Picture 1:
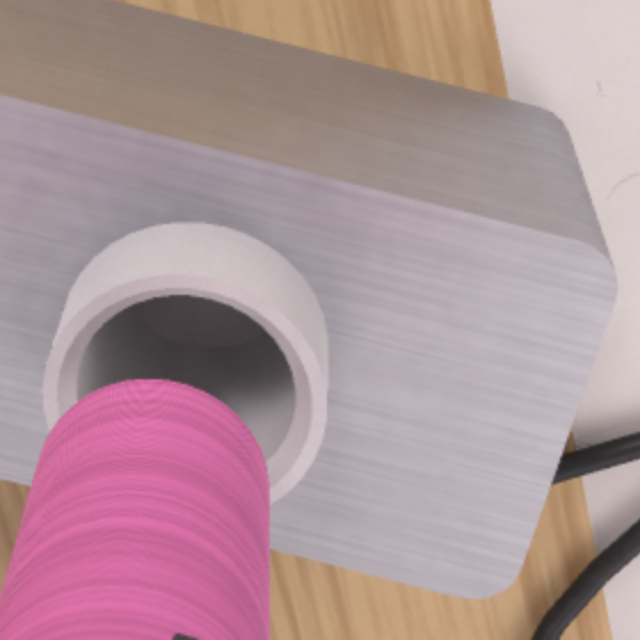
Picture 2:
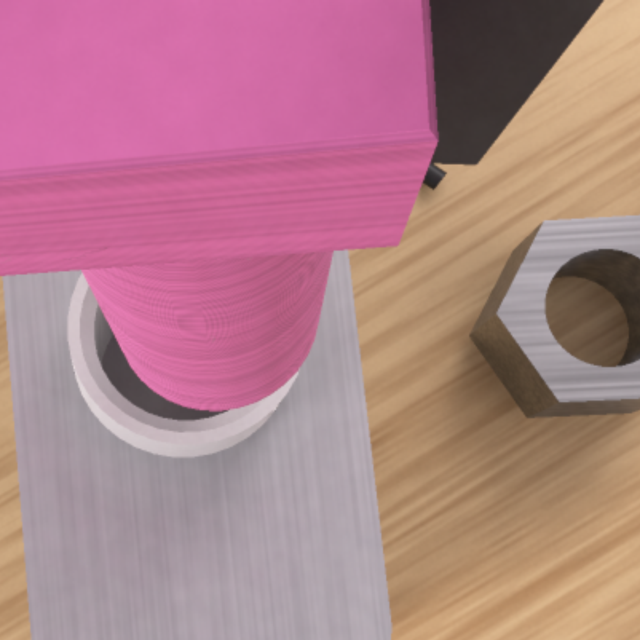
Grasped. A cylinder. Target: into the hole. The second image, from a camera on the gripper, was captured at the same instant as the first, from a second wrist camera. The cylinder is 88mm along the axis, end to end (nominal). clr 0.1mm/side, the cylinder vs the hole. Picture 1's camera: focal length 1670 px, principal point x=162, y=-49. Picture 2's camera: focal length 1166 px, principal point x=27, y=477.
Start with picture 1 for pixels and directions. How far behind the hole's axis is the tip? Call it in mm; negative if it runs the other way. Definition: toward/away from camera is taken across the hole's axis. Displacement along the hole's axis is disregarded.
+2.9

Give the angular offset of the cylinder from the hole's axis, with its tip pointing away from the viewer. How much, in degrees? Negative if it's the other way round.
+6

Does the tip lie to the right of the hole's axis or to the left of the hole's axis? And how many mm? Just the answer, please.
1.9 mm left

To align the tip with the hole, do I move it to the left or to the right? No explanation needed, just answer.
Right

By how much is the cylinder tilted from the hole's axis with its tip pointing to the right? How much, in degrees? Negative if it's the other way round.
-1

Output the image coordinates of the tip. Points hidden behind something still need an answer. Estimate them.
x=152, y=488

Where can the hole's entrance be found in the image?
x=183, y=403

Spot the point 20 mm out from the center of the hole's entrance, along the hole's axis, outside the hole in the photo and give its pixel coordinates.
x=167, y=504

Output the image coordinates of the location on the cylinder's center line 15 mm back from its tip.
x=141, y=562

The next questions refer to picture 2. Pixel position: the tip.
x=216, y=311

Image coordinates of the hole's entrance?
x=186, y=326

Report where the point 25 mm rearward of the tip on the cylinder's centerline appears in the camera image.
x=208, y=253

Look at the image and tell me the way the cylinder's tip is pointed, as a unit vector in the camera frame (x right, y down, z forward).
[0.19, 0.12, 0.97]

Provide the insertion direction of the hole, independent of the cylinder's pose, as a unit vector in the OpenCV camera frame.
[0.09, 0.11, 0.99]

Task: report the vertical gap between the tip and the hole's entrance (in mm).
13.5

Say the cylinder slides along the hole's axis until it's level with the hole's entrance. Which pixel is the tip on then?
x=209, y=335

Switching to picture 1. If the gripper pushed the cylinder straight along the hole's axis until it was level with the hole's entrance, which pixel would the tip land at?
x=164, y=421

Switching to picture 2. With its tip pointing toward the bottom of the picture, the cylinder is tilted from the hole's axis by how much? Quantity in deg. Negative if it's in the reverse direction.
0

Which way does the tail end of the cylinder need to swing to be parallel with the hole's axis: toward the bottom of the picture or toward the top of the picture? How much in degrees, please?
0°

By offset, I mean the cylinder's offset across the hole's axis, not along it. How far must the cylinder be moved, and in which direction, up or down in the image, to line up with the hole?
1.4 mm up

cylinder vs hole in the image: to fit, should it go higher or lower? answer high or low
high
